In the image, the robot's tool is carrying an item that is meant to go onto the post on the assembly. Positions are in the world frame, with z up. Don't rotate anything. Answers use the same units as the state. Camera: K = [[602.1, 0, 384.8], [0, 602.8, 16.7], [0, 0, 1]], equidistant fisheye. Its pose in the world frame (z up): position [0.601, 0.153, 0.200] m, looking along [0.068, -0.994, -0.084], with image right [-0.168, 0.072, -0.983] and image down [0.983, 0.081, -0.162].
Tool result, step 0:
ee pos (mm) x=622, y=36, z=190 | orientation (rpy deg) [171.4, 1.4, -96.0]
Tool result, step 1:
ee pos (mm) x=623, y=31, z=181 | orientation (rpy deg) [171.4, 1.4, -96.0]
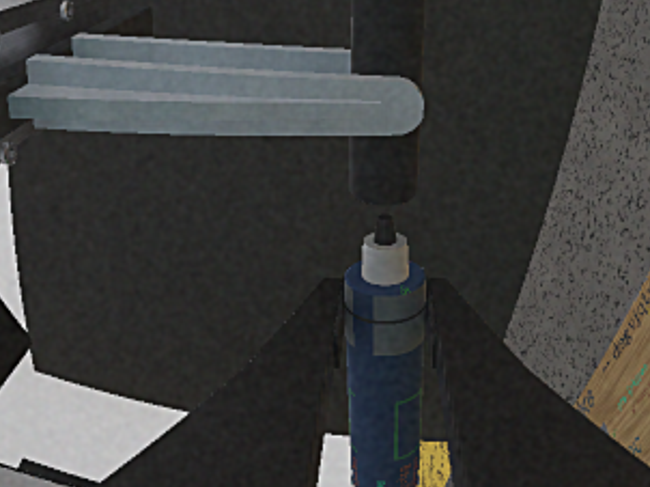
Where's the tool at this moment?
x=623, y=31, z=181
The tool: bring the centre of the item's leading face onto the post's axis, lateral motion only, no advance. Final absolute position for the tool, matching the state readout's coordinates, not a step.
x=623, y=33, z=181
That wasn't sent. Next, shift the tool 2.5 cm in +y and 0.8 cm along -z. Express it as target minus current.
x=0, y=25, z=-8
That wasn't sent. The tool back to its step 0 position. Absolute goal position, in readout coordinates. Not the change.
x=622, y=36, z=190
